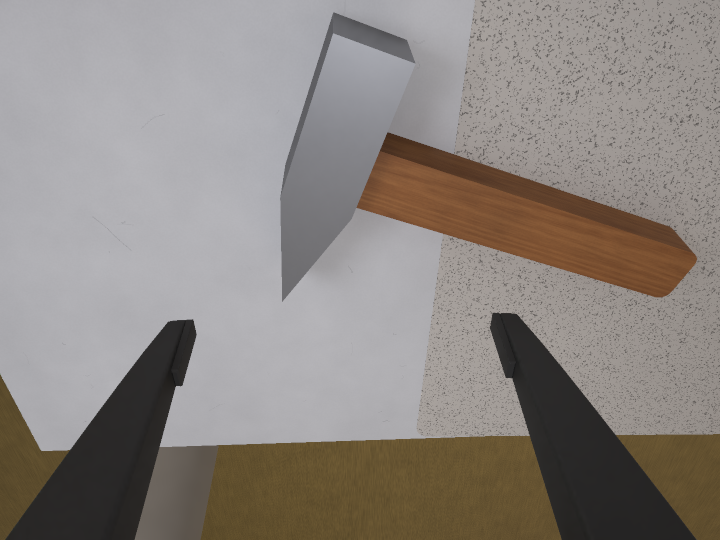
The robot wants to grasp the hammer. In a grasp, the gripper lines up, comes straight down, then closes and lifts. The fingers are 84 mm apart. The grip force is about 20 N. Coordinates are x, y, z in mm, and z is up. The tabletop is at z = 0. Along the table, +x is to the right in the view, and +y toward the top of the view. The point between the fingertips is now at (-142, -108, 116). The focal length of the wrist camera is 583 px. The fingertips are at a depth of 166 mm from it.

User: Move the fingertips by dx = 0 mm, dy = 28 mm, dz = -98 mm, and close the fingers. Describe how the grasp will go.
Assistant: It swings in the fingers, since they grip too far from its center of mass.

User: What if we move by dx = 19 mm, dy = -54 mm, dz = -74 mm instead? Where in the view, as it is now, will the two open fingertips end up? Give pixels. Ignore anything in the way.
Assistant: (291, 304) and (481, 300)

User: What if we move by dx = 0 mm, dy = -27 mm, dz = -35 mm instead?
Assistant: (226, 316) and (460, 311)

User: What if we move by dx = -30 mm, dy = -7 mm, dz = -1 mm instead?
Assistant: (93, 344) and (384, 338)

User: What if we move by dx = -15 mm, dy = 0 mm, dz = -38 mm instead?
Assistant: (173, 250) and (423, 245)
